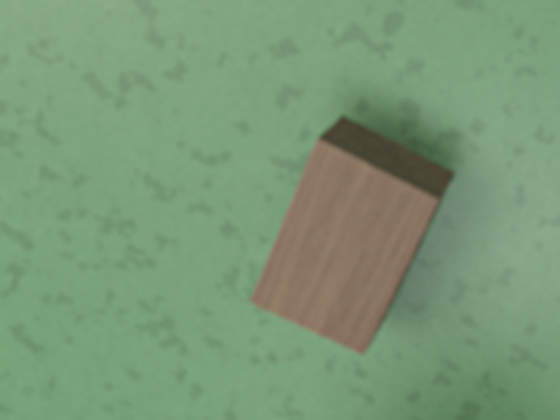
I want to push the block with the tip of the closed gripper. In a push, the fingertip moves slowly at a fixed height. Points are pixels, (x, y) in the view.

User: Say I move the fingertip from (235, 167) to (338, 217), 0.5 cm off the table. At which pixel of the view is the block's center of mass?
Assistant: (353, 237)

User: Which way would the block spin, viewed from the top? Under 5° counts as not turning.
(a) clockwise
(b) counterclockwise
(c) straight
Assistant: c
